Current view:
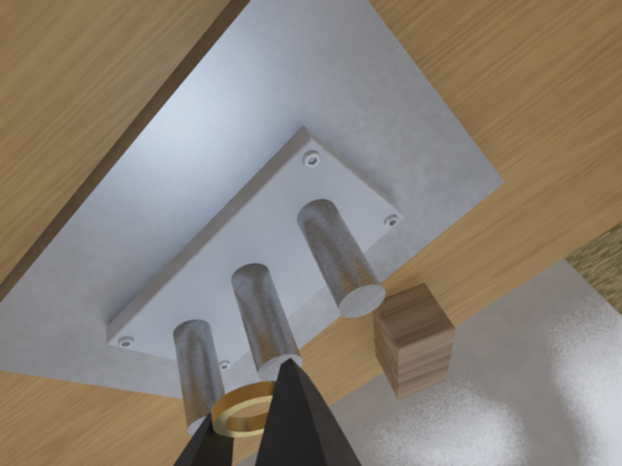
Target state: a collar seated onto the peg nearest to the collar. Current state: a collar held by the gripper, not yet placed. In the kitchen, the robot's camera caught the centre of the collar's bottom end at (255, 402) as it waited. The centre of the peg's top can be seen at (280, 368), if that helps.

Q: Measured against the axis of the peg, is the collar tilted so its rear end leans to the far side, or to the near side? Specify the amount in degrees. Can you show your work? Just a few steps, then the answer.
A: If it were straight, the collar would be seen about 65° from end-on
It's seen about 66° from end-on
Its rear end leans 66 - 65 = 1° to the far side, so its leading end points to the near side
=> 1° to the far side
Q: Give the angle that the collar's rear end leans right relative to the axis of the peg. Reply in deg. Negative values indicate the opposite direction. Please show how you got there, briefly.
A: Leading end at (255, 402)
10 mm back along its center line: (261, 432)
If it were straight, that would be at (263, 431)
The difference has a component of 2.2 px left
At about 3.22 px/mm, that's 2.2 / 3.22 = 0.7 mm
Its rear end leans asin(0.7 / 10) = 4° that way, so its leading end points right
=> -4
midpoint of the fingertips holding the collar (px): (257, 393)
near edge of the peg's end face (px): (277, 356)
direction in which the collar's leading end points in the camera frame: [-0.26, -0.71, 0.66]
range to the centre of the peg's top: 16.6 cm
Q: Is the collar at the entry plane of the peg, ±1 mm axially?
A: no
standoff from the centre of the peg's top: 9.0 mm
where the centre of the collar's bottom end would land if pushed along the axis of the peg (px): (248, 378)
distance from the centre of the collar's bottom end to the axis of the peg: 11.4 mm
